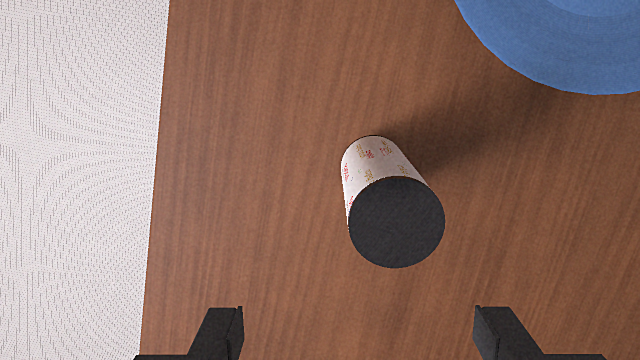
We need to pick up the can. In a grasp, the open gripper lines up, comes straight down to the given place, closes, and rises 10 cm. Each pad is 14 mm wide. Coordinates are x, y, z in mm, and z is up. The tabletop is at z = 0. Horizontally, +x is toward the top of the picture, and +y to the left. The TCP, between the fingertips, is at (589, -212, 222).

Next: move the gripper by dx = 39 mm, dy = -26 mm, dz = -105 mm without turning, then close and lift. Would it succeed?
No.

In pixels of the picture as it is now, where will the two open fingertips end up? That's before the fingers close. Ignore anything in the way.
(320, 153) and (464, 151)

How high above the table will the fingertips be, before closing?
117 mm

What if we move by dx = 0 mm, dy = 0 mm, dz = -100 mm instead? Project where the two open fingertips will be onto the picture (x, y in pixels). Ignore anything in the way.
(275, 220) and (416, 219)
